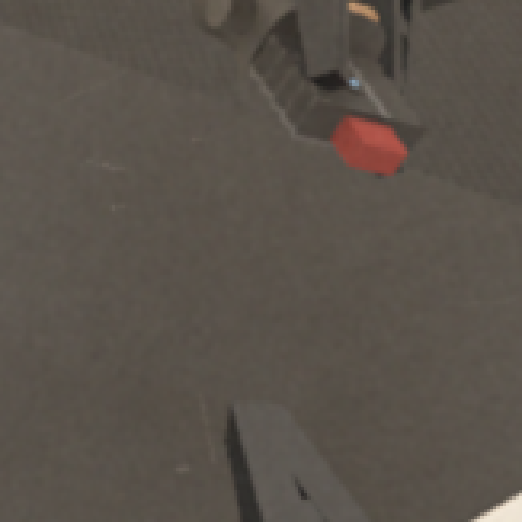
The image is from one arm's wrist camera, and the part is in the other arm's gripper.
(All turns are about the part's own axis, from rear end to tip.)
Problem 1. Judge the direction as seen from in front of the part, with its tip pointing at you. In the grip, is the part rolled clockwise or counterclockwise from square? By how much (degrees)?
counterclockwise, 30°

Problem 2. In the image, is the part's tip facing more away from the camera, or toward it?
toward

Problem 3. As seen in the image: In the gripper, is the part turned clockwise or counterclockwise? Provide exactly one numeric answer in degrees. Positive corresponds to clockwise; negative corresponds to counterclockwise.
-30

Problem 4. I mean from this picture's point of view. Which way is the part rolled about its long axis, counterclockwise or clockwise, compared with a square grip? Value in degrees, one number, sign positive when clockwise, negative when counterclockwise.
-30
